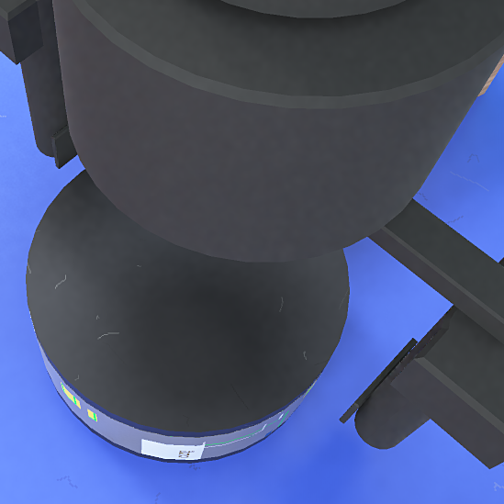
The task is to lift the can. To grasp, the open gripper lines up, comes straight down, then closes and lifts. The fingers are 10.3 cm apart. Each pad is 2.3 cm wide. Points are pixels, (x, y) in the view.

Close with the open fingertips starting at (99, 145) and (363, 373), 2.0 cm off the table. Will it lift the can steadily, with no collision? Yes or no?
Yes
